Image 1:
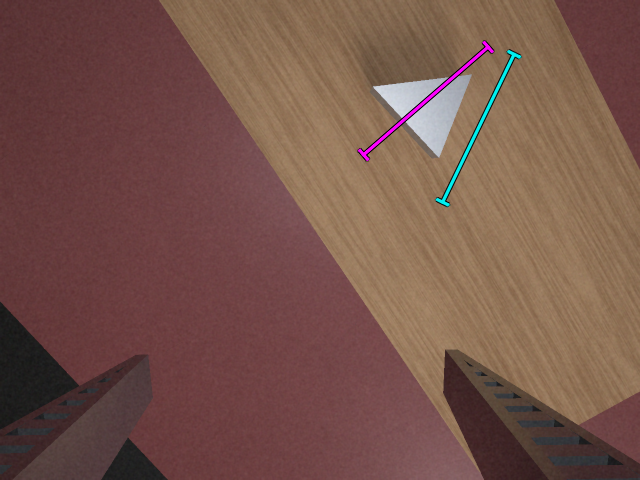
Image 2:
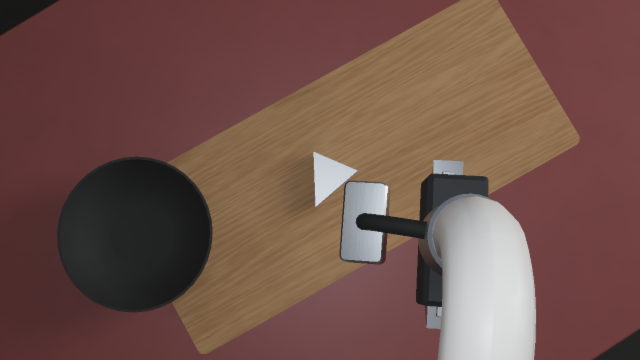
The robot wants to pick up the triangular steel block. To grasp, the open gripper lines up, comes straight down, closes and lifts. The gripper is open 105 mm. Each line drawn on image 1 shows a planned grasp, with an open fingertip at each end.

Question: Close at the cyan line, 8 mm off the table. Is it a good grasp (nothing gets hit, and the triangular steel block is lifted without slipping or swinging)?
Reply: No
